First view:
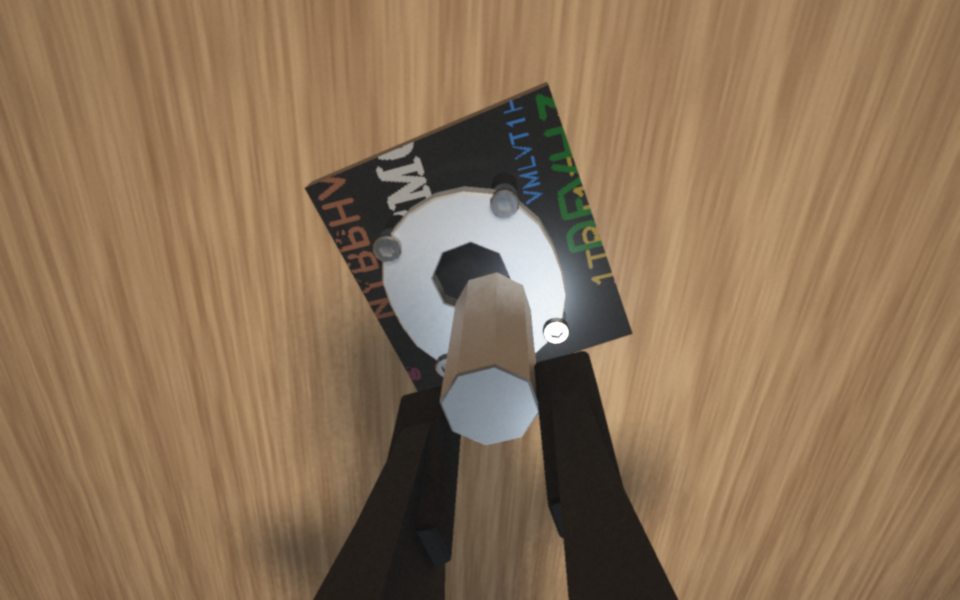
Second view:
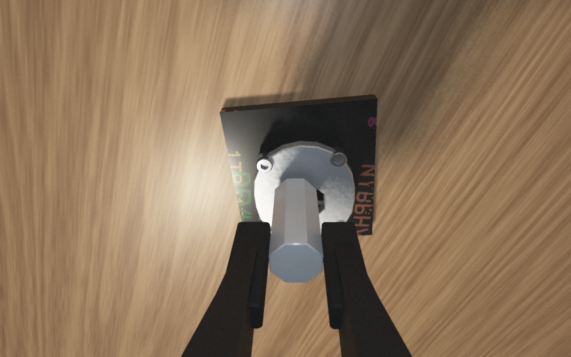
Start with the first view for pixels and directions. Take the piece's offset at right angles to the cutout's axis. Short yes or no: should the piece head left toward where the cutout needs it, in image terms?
Yes

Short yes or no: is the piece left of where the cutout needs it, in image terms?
No

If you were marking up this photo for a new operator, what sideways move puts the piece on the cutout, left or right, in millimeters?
Left, 4.8 mm

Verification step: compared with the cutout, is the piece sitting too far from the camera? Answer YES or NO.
YES

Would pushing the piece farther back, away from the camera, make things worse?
Yes
